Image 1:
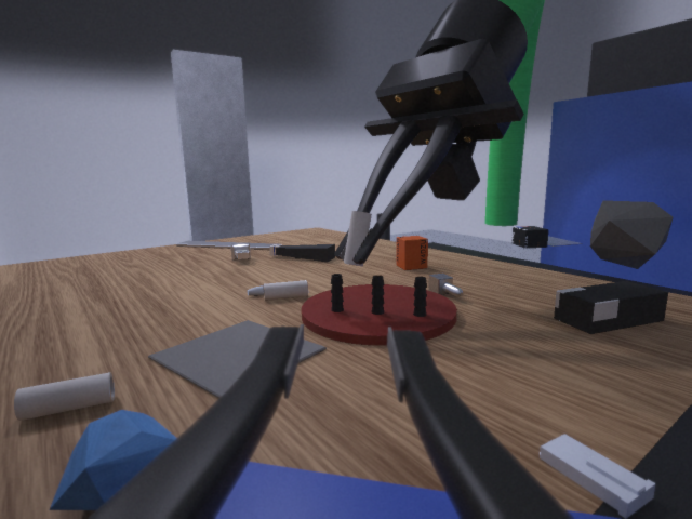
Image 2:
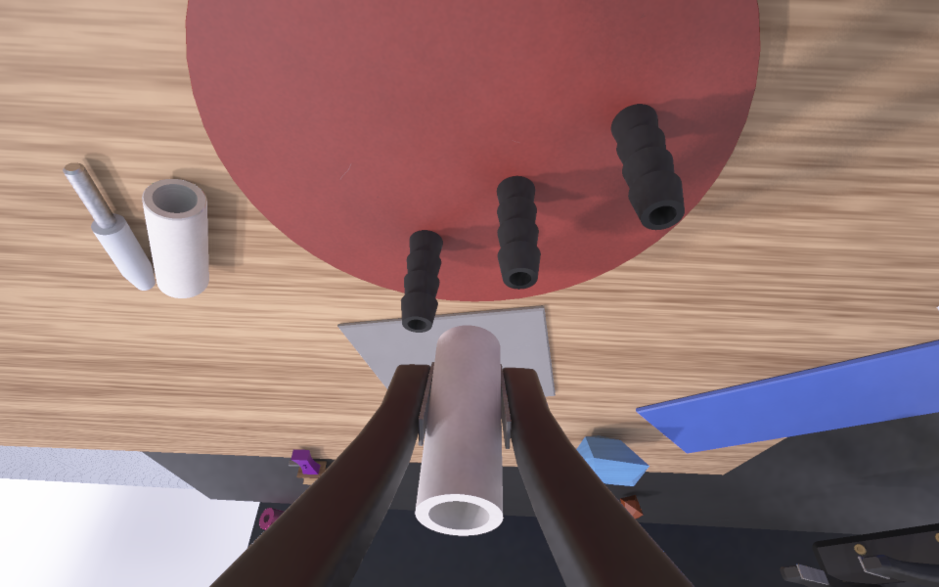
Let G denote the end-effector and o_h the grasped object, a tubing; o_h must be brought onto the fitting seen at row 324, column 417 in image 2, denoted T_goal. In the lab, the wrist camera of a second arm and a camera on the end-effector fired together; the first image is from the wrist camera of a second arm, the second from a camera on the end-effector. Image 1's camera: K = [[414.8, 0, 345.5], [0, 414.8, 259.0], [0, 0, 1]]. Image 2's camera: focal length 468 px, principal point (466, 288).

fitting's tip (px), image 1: (336, 274)
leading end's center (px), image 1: (353, 264)
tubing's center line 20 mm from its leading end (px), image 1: (358, 232)
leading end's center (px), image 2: (468, 347)
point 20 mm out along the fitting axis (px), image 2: (407, 414)
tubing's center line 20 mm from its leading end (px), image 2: (463, 436)
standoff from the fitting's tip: 7.8 mm
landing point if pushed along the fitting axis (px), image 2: (469, 313)
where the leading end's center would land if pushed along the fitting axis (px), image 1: (353, 276)

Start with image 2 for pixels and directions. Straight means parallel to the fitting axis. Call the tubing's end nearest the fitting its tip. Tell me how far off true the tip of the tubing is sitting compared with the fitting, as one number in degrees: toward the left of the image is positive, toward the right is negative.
-2°

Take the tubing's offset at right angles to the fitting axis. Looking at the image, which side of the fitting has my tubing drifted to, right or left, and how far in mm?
Right, 10.8 mm

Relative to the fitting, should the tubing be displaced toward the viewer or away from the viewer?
Away from the viewer

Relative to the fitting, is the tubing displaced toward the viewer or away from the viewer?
Toward the viewer

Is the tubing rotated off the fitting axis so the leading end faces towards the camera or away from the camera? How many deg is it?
14° away

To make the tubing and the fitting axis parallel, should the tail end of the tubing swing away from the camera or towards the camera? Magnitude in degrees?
14° away
